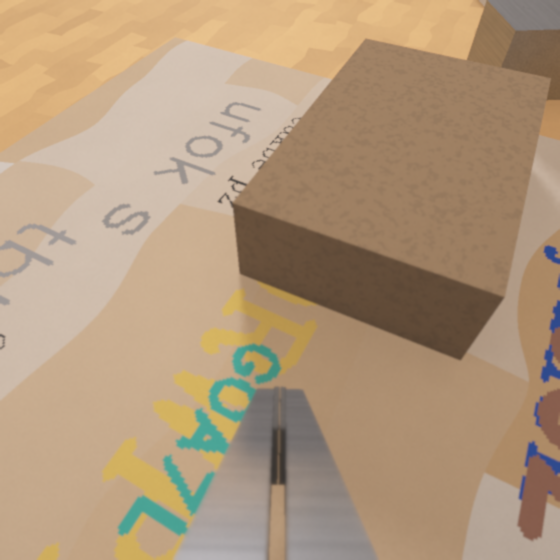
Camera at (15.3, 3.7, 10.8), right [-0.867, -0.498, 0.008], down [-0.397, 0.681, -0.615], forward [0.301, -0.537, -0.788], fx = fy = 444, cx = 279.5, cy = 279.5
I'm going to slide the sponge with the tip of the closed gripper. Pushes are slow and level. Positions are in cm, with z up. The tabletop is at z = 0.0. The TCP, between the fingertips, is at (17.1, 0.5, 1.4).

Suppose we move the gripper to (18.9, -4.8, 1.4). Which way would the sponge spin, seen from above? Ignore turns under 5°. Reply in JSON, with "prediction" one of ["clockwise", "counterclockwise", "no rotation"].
{"prediction": "clockwise"}

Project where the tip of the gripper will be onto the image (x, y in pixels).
(314, 229)

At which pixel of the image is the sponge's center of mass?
(404, 170)

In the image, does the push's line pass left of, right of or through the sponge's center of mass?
Left of it
